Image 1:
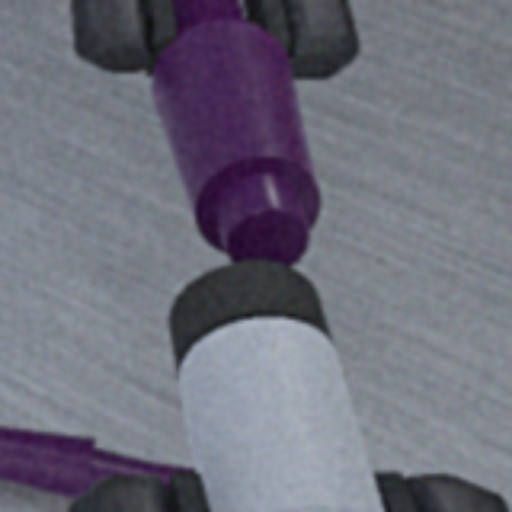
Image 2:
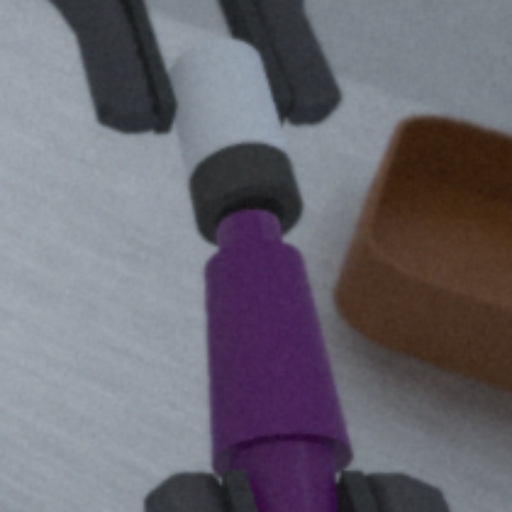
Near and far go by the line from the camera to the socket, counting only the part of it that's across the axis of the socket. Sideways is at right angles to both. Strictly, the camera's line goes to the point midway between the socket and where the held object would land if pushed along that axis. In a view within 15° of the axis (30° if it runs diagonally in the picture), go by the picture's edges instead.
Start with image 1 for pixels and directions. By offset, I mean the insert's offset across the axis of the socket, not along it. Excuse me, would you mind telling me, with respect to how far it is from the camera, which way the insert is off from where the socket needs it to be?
Too near the camera
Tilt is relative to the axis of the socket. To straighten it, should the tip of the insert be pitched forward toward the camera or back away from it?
The tip should be pitched back away from the camera.
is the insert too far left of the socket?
no
